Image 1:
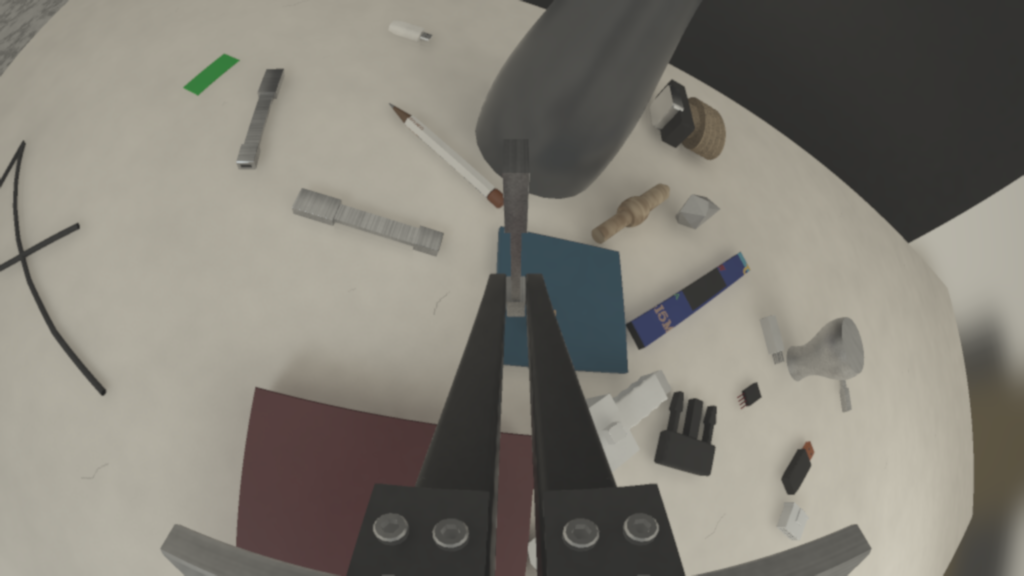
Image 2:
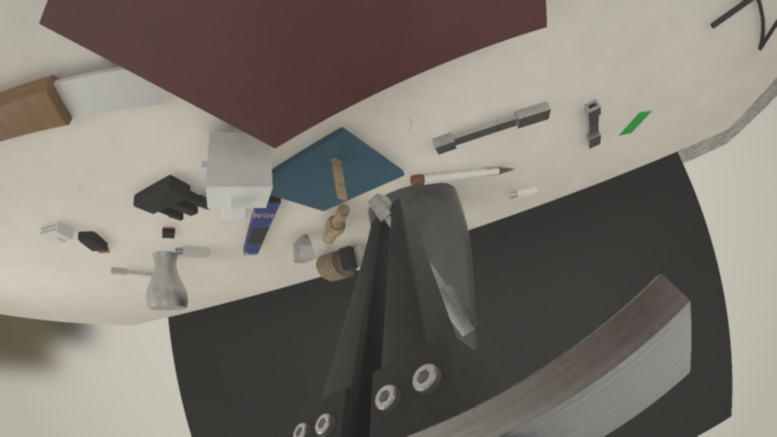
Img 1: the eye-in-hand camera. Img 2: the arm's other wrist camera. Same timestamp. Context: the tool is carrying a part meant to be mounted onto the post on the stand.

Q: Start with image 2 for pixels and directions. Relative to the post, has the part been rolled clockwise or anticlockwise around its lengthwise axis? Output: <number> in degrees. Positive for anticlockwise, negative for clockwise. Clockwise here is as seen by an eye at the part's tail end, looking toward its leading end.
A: 0
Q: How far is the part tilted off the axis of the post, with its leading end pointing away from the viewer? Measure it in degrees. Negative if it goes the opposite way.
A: 4
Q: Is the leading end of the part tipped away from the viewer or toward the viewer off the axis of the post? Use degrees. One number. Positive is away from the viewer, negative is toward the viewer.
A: 4
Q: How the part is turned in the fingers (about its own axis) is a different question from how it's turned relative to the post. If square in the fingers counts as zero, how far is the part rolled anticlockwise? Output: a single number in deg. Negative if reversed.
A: 0
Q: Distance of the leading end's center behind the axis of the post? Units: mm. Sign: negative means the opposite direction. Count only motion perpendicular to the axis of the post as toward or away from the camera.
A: -9.4
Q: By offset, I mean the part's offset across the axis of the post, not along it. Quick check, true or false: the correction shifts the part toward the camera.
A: False
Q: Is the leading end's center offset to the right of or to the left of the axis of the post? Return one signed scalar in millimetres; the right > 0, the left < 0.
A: 16.5
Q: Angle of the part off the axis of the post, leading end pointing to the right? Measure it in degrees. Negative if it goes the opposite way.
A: -21
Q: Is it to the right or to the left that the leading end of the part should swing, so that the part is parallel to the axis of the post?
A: Right
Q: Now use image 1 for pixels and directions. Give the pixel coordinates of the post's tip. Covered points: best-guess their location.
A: (553, 316)
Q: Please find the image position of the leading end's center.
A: (515, 304)
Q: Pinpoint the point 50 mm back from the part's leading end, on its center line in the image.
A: (515, 218)
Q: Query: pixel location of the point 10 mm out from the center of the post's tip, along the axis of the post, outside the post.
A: (564, 309)
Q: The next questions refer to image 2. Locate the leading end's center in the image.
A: (377, 198)
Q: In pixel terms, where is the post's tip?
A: (342, 198)
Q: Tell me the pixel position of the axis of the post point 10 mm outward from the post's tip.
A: (345, 216)
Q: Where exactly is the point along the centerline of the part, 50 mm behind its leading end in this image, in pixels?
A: (440, 287)
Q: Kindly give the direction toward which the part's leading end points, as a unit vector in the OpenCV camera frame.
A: [-0.56, -0.77, 0.31]
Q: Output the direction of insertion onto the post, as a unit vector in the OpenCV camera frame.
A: [-0.22, -0.92, 0.31]
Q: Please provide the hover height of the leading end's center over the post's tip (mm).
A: 7.6 mm
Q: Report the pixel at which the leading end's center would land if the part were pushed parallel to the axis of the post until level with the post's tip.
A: (373, 184)
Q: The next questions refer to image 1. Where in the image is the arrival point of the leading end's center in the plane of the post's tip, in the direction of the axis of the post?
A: (509, 310)
